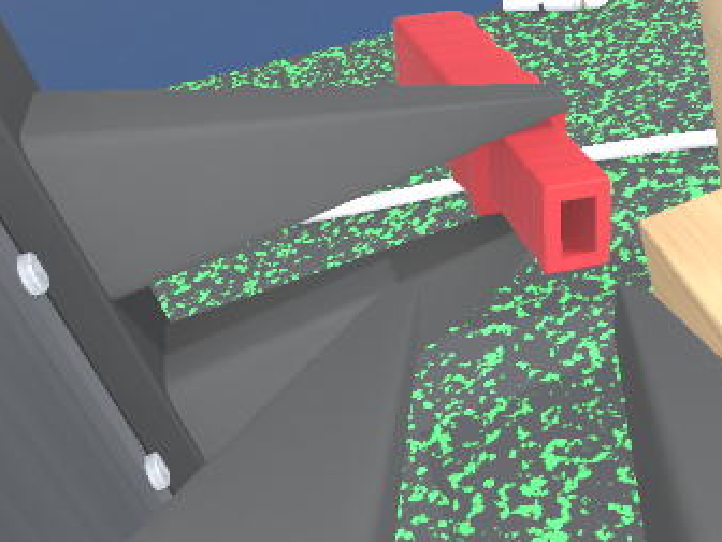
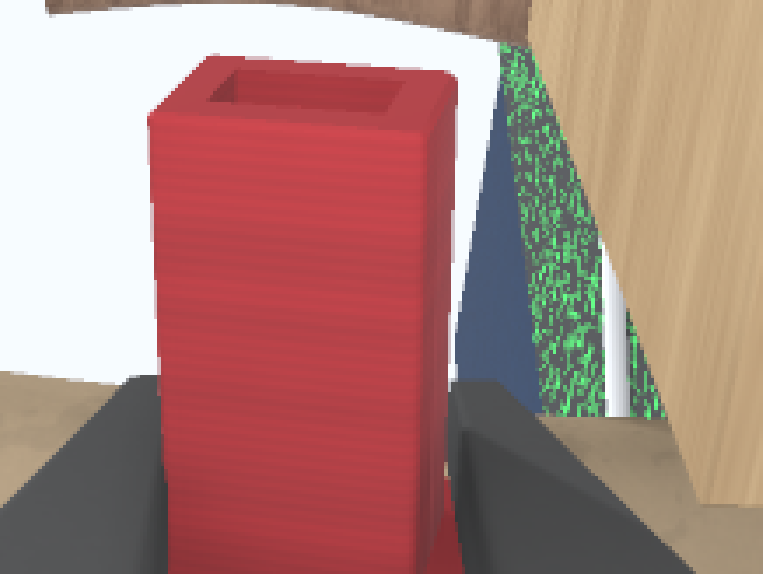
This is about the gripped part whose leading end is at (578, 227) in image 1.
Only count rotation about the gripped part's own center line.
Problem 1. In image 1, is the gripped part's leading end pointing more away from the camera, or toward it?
Toward

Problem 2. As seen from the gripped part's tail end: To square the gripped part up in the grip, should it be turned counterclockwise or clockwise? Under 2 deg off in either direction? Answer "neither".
Clockwise

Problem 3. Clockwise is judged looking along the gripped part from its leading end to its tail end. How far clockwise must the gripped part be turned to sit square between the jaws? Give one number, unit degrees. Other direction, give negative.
-14

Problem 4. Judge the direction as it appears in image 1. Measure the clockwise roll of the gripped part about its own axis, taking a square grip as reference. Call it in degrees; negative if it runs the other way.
+14
